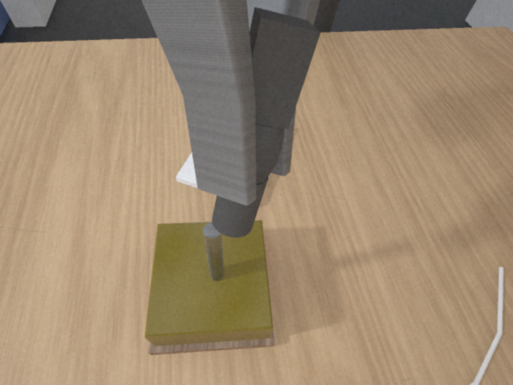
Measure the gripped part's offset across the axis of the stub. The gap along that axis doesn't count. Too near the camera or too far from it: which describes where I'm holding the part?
Too near the camera.
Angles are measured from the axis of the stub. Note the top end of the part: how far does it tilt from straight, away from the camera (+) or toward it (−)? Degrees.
15°
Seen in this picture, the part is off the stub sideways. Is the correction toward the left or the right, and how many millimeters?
Toward the left, 7 mm
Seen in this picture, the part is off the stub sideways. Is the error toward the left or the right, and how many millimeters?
Toward the right, 7 mm
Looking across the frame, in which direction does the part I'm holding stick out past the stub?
To the right.
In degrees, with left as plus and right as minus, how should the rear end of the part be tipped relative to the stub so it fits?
+12°
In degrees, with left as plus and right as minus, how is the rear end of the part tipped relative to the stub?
-12°
